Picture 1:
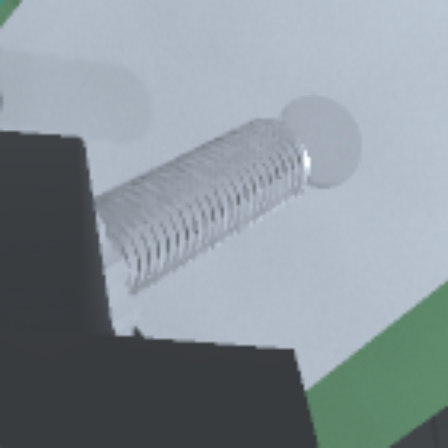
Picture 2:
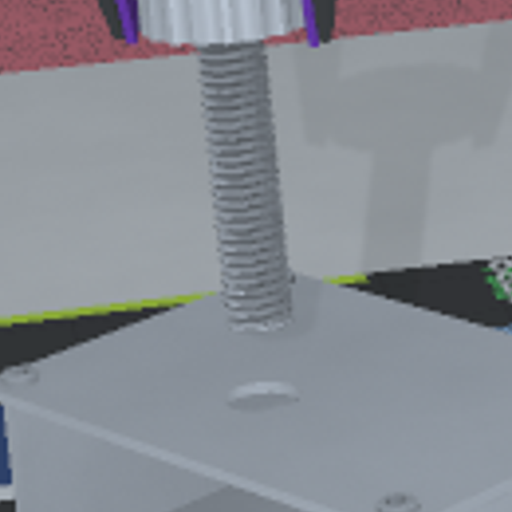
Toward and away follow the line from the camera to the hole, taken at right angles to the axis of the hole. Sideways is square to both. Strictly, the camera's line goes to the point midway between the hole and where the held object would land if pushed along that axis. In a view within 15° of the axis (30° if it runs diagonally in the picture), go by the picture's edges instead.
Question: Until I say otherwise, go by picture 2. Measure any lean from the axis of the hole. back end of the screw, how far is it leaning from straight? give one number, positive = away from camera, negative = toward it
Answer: +2.4°
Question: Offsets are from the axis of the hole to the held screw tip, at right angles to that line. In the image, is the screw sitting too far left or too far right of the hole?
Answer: Right
